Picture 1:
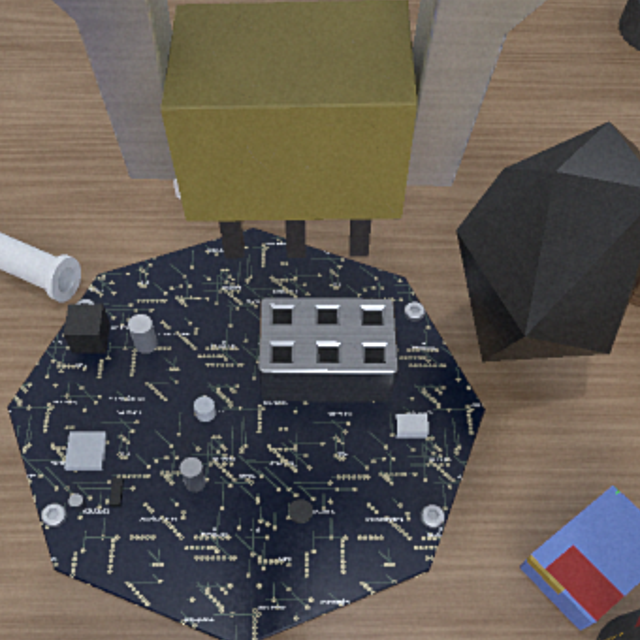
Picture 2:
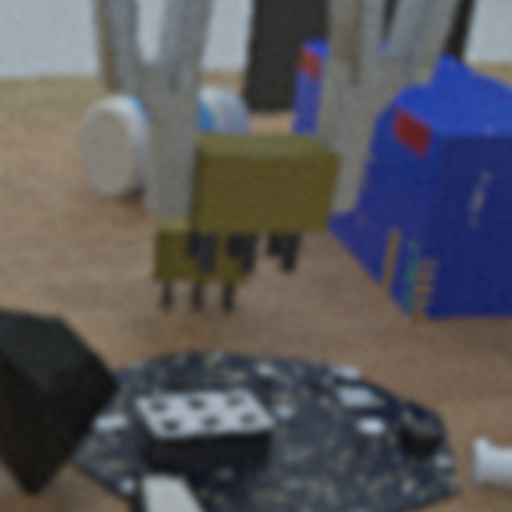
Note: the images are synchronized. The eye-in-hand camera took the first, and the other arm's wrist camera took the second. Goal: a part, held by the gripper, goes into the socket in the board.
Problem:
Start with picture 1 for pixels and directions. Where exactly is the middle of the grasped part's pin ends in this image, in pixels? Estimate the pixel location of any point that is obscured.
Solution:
(297, 227)

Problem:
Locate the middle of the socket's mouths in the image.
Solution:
(328, 333)

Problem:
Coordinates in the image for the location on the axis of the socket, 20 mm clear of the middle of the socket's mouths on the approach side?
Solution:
(332, 279)

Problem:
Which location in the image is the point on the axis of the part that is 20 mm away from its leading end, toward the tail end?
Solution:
(293, 134)

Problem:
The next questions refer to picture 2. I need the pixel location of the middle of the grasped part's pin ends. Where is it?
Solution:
(239, 263)

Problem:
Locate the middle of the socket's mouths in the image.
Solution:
(204, 412)

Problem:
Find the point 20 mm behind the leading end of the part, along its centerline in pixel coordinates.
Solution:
(250, 194)

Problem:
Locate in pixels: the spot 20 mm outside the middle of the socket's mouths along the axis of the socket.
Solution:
(210, 349)

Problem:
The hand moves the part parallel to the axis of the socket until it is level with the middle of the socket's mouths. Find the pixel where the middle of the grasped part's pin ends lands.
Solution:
(223, 399)

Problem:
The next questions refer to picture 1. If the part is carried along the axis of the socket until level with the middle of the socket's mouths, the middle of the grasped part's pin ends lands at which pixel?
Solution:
(295, 356)

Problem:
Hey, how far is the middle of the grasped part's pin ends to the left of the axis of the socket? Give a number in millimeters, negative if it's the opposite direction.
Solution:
8.2

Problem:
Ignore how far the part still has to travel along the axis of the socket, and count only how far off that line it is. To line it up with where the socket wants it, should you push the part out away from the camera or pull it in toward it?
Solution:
Push out

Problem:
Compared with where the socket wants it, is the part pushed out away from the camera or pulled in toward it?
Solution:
Pulled in

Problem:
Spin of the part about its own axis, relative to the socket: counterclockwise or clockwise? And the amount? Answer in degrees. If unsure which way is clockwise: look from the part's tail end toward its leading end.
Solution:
1.0° clockwise

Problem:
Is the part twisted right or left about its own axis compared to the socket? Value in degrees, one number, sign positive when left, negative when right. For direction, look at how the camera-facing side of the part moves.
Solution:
1.0

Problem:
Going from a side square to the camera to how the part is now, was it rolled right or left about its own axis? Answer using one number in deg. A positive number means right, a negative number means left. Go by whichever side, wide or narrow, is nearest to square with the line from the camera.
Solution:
-2.6

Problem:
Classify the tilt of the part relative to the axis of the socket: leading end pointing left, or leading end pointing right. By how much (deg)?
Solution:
2.6° right

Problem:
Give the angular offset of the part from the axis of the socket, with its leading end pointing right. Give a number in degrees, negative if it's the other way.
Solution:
2.6

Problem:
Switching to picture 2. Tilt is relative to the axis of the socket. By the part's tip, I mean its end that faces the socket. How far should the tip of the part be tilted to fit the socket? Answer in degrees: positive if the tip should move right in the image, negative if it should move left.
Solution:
+2.8°

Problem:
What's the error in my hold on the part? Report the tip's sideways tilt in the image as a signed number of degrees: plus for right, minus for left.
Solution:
-2.8°
